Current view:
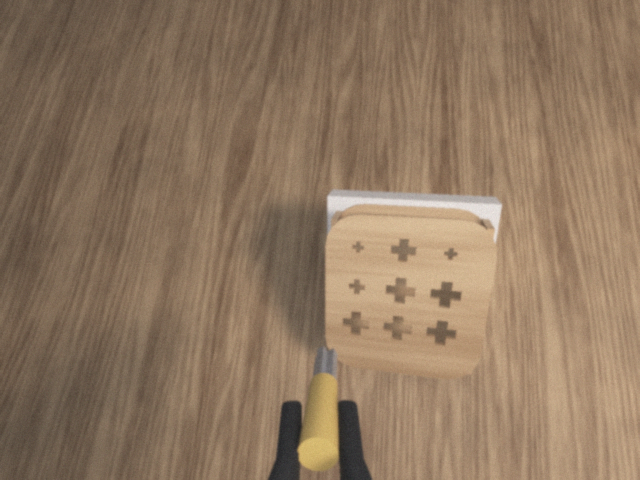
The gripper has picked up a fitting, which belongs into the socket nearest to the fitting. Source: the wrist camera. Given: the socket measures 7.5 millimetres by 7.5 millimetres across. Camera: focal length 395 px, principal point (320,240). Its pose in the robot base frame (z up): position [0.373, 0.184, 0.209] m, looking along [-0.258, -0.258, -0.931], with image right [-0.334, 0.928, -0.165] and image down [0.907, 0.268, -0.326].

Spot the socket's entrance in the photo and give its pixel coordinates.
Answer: (356,286)

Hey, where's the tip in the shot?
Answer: (326,355)

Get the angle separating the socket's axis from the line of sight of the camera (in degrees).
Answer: 28°

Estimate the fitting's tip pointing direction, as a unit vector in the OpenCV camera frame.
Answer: [0.06, -0.27, 0.96]

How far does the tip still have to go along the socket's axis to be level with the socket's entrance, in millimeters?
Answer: 54 mm

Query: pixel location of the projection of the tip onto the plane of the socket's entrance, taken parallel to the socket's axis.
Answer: (349,281)

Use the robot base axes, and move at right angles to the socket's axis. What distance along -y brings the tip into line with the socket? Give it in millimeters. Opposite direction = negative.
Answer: -4

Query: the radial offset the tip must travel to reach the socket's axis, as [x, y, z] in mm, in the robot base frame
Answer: [1.2, 3.6, -1.6]

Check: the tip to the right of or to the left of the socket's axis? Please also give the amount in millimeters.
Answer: Left, 4 mm

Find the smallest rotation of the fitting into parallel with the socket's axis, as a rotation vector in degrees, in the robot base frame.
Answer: [5, 6, -5]

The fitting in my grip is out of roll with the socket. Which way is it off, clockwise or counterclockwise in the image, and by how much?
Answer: Counterclockwise, by 32°.

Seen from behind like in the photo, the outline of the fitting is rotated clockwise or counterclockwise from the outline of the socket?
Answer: counterclockwise

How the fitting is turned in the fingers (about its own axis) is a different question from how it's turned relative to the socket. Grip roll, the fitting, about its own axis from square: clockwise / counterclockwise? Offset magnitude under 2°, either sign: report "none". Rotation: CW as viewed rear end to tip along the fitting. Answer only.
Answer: Counterclockwise

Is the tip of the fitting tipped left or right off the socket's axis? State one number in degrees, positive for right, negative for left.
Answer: -7

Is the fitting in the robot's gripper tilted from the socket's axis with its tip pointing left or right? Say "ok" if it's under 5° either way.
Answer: Left

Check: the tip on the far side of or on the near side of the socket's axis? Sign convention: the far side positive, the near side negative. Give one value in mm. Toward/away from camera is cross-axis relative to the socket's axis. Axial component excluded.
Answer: -2

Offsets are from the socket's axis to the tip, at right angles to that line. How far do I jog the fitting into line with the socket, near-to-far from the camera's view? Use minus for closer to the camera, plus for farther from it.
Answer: +2 mm

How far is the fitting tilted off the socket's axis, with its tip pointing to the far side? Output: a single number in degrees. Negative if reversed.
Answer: 7

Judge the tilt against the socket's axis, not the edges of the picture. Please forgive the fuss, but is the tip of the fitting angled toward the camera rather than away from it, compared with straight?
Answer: No

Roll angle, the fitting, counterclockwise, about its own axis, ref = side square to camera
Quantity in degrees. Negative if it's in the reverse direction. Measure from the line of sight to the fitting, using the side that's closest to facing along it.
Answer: 35

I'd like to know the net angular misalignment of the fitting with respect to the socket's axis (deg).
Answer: 10°
